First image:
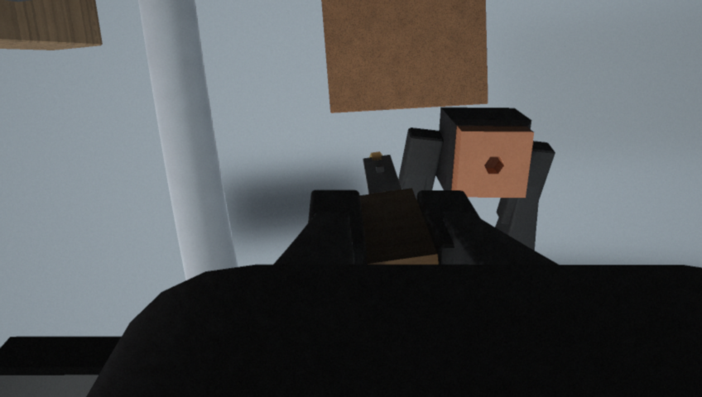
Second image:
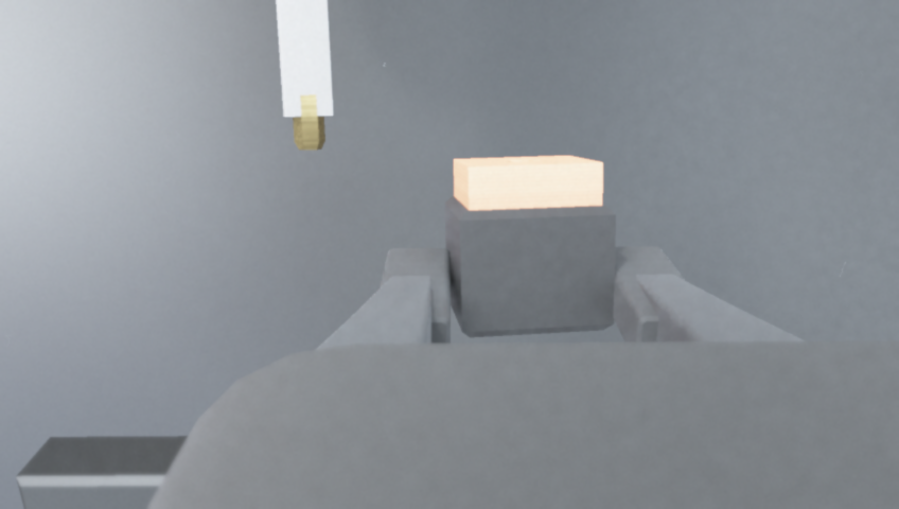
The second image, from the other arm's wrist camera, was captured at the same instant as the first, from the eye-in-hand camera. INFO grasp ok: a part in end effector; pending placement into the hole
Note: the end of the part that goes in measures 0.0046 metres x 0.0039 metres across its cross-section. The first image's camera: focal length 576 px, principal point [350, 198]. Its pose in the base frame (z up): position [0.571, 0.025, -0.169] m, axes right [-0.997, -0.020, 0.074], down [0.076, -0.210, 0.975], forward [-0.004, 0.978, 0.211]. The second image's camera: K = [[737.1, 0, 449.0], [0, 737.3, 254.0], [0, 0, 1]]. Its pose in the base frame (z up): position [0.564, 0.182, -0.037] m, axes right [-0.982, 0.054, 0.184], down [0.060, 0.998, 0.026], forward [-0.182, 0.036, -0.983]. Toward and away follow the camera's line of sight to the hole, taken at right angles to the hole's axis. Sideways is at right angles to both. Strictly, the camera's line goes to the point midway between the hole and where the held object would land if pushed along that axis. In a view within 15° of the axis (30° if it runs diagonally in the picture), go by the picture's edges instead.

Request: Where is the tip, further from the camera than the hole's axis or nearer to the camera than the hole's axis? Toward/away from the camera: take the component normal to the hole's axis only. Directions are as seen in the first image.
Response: nearer

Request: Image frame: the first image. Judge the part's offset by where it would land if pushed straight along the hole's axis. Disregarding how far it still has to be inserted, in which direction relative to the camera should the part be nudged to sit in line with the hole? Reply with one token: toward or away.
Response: away

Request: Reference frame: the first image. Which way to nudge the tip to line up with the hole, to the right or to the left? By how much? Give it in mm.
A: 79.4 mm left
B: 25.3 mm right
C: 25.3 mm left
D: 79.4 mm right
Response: B

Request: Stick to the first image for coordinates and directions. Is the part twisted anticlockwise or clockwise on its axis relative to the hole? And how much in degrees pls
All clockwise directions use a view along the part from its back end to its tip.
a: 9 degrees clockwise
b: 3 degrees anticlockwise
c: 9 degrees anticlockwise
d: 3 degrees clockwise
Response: c

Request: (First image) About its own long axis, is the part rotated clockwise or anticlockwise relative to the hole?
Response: anticlockwise

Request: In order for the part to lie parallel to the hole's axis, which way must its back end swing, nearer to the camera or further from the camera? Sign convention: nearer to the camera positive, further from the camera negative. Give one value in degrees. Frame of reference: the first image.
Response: 0
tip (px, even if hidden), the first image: [376, 158]
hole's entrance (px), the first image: [494, 165]
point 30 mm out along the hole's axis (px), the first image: [531, 208]
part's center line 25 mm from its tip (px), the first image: [384, 192]
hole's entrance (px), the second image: [522, 160]
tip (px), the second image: [310, 149]
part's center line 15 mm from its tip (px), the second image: [304, 44]
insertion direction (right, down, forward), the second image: [0.03, 0.98, 0.19]
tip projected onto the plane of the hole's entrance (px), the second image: [311, 166]
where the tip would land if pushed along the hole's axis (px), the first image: [375, 155]
